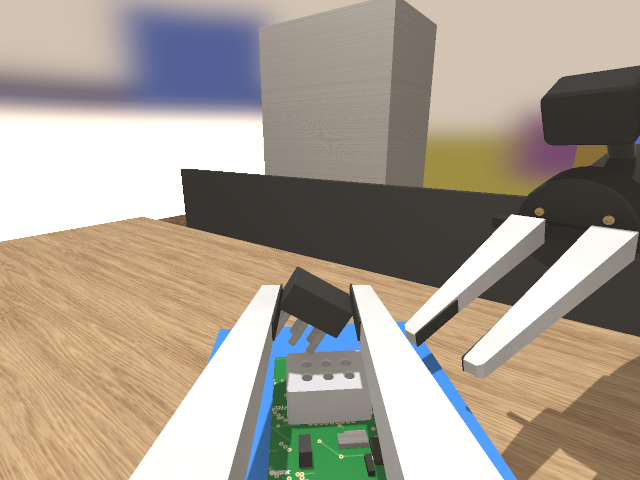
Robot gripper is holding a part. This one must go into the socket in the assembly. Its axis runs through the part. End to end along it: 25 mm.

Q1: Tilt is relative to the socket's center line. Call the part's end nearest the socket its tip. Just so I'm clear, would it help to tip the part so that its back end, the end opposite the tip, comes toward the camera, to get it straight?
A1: No

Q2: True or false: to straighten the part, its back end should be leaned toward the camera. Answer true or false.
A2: false

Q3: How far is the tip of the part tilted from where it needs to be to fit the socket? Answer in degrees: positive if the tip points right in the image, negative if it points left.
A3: -30°

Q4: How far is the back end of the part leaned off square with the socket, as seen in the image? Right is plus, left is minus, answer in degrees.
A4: 30°

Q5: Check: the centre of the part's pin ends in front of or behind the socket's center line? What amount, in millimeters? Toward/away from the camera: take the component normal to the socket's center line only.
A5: behind, 10.4 mm

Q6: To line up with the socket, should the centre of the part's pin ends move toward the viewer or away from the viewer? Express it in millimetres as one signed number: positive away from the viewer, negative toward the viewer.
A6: -10.4

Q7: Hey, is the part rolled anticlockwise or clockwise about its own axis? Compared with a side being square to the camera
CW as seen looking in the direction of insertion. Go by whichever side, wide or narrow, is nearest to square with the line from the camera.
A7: anticlockwise

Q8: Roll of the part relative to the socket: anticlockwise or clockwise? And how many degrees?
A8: clockwise, 4 degrees

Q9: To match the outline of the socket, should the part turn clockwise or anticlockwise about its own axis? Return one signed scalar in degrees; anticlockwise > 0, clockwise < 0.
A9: 4

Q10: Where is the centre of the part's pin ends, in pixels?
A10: [292, 337]

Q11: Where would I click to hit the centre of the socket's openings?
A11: [327, 369]

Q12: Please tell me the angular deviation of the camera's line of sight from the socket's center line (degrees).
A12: 54 degrees

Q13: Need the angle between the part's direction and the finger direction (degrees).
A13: 89 degrees

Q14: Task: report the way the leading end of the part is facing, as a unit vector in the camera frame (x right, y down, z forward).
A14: [-0.51, 0.82, 0.27]

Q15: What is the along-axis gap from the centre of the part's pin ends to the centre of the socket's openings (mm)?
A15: 7.7 mm

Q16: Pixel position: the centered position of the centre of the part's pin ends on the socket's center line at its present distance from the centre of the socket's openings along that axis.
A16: [327, 352]

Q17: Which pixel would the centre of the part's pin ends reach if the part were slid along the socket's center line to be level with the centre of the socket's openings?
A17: [292, 353]
